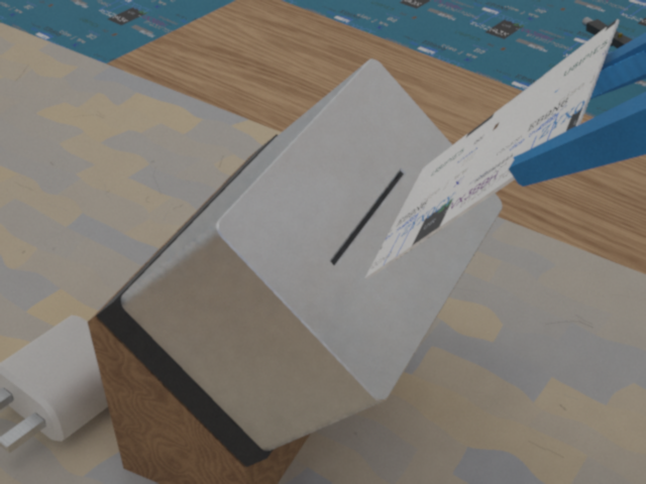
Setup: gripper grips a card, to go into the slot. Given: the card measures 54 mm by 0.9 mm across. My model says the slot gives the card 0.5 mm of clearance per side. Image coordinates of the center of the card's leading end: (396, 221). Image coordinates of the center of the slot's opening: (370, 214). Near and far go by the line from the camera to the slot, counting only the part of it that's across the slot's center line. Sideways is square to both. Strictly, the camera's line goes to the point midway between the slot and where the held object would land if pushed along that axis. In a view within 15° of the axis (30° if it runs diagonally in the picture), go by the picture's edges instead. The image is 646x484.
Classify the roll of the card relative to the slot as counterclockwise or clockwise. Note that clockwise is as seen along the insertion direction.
Counterclockwise

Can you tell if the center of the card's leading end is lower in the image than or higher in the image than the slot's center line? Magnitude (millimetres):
Lower, 6.3 mm

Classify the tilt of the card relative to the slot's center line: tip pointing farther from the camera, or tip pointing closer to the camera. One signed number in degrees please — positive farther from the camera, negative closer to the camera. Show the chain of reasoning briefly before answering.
If it were straight, the card would be seen about 49° from end-on
It's seen about 47° from end-on
Its back end leans 49 - 47 = 2° closer to the camera, so its tip points farther from the camera
Answer: +2

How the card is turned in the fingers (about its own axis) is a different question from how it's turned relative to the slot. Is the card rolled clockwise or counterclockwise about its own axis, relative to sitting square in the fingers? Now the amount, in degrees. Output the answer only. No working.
Counterclockwise, 7°

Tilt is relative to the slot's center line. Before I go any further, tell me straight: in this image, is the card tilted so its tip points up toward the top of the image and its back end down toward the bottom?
No

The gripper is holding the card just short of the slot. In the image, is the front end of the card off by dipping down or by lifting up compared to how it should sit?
down

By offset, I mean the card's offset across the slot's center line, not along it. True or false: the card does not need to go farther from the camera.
False

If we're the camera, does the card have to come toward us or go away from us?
away from us
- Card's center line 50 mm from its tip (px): (502, 143)
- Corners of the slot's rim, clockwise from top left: (401, 170), (404, 174), (336, 264), (332, 260)
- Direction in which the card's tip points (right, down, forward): [-0.54, 0.42, 0.73]
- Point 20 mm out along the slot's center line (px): (409, 189)
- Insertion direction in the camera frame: [-0.59, 0.39, 0.71]
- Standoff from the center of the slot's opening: 16.2 mm
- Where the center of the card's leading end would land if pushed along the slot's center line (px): (364, 241)
